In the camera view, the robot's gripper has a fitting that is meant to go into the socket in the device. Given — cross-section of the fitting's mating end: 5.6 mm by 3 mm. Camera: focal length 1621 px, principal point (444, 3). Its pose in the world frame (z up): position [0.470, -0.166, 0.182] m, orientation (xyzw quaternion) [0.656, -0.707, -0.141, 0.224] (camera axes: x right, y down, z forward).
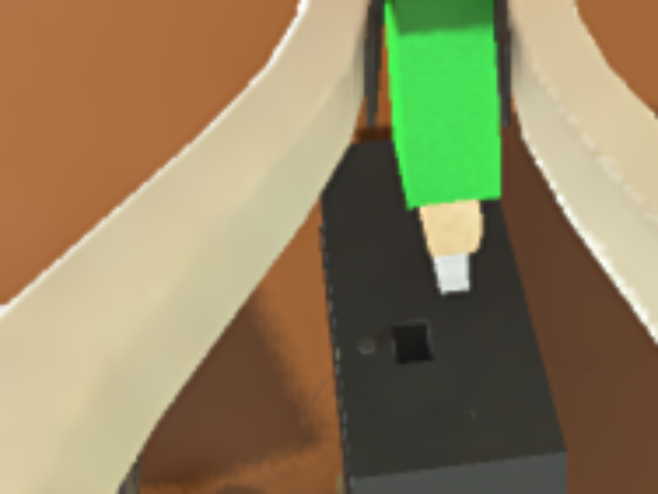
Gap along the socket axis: 6.1 mm
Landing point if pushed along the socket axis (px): (453, 317)
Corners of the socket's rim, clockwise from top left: (392, 324), (425, 320), (432, 359), (398, 363)
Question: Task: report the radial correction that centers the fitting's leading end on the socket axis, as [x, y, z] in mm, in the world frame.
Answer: [0.0, 5.1, 3.2]
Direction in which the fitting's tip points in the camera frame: [0.04, 0.86, 0.50]
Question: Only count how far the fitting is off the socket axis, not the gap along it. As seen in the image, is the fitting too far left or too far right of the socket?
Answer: Too far right
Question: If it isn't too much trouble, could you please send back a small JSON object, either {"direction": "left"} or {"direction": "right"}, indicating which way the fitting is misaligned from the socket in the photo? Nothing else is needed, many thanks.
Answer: {"direction": "right"}
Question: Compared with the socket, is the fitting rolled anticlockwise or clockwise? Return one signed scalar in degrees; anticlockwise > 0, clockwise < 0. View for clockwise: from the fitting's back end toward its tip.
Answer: 0.9
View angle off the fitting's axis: 50.3 degrees
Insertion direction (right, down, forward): [0.04, 0.86, 0.50]
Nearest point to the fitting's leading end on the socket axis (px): (409, 299)
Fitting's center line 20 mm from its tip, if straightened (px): (444, 127)
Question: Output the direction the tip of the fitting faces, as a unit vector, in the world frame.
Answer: [-1.00, 0.00, 0.00]
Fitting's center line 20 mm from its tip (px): (444, 127)
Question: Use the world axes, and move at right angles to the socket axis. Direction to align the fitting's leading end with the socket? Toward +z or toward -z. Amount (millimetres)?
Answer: 3.2 mm +z
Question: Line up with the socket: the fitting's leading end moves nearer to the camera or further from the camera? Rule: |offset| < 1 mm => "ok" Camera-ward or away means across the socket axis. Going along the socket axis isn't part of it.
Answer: Nearer
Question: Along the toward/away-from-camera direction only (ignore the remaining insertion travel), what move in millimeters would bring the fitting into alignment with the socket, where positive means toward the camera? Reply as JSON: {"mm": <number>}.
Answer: {"mm": 3.7}
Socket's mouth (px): (412, 341)
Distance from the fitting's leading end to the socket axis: 6.0 mm
